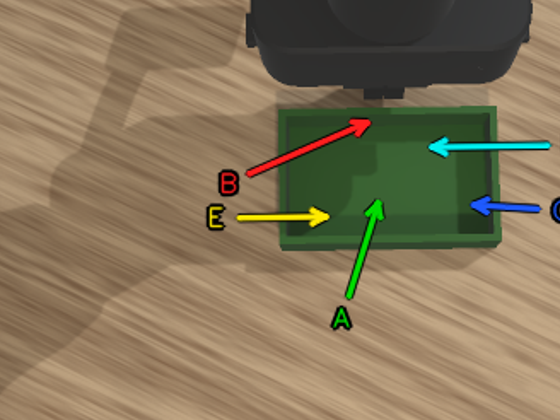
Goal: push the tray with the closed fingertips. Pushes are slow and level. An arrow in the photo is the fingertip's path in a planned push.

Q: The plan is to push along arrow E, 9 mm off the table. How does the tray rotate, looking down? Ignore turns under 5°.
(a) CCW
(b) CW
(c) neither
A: a
